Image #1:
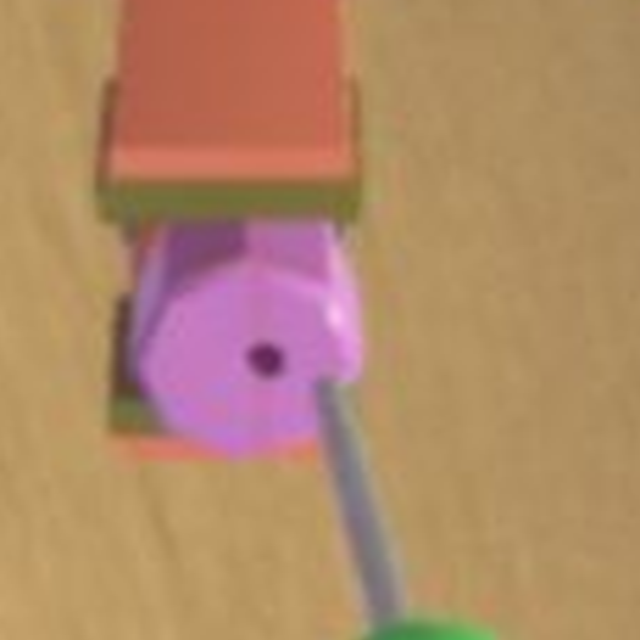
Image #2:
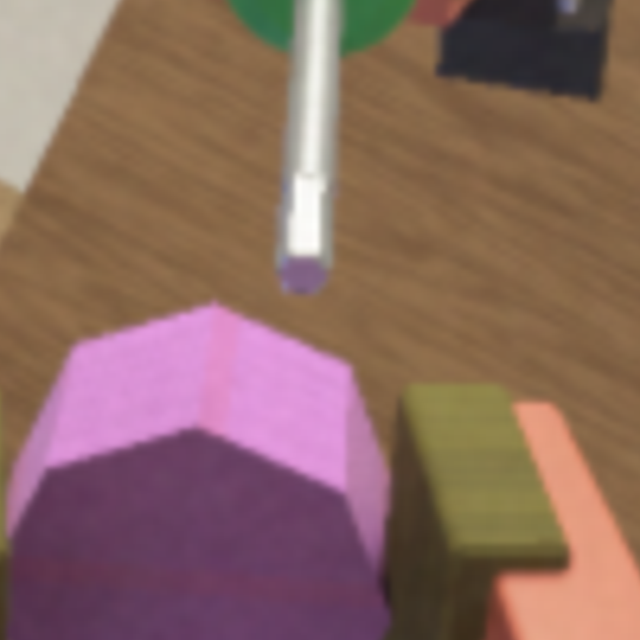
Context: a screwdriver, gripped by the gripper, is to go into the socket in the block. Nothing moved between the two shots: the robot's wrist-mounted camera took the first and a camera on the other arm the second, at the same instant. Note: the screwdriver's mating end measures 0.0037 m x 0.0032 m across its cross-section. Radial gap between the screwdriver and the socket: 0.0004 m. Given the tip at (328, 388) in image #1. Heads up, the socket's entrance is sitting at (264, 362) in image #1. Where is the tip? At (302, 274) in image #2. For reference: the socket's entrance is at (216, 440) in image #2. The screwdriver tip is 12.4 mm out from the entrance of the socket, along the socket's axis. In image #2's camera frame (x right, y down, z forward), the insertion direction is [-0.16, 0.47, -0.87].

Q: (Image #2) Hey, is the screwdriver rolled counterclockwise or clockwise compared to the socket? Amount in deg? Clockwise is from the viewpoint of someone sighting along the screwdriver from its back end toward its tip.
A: Hard to tell from this view: probably between 6° clockwise and 23° counterclockwise. I'd look again from closer, or from another side.

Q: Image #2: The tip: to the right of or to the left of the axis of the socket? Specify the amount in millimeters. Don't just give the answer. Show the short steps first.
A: Tip at (302, 274), socket at (216, 440)
Gap along the axis ≈ 12.4 mm
Pushed straight in, it lands at (296, 362)
Its miss has a component of 71.9 px right
Scale that way ≈ 16.29 px/mm
Offset = 71.9 / 16.29 = 4.4 mm
So: right, 4.4 mm

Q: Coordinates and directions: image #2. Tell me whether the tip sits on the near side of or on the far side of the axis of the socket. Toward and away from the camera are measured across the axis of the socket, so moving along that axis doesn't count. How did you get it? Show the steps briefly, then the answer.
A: Image #2: tip at (302, 274), socket at (216, 440)
Image #1: tip at (328, 388), socket at (264, 362)
Let g be the gap along the axis, d the offset away from image #2's camera, and s the offset to the right in image #2
s ≈ 4.4 mm
In image #2 it looks 11.4 mm out along the axis: 0.49 g - 0.87 d + 0.02 s = 11.4
In image #1 it looks 5.9 mm across the axis (right is positive): -1.0 d - 0.01 s = 5.9
Solving: g = 12.5 mm, d = -5.9 mm
So: near side

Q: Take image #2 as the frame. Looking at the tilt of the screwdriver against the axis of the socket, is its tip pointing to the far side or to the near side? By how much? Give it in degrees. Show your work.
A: Tip at (302, 274)
30 mm back along its center line: (315, 61)
If it were straight, that would be at (313, 104)
The difference has a component of 43.8 px to the near side
At about 12.34 px/mm, that's 43.8 / 12.34 = 3.5 mm
Its back end leans asin(3.5 / 30) = 7° that way, so its tip points to the far side
So: far side, 7°

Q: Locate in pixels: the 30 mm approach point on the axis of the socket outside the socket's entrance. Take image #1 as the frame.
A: (266, 537)

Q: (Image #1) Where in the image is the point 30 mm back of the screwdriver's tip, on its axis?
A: (381, 578)

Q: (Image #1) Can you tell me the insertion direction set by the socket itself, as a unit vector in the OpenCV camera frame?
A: [-0.03, -0.64, 0.77]

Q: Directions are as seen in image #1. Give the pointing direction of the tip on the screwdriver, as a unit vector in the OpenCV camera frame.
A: [-0.14, -0.64, 0.75]

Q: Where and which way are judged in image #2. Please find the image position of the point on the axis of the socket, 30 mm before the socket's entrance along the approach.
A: (241, 238)

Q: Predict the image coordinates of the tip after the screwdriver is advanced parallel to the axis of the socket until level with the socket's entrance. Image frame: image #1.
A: (324, 322)

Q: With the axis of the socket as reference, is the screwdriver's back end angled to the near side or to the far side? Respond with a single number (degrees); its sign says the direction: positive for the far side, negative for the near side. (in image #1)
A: 0
